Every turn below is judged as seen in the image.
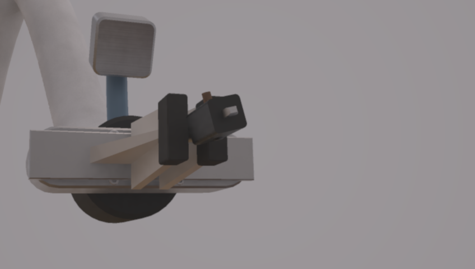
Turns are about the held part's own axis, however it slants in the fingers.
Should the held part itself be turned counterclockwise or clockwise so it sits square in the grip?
clockwise
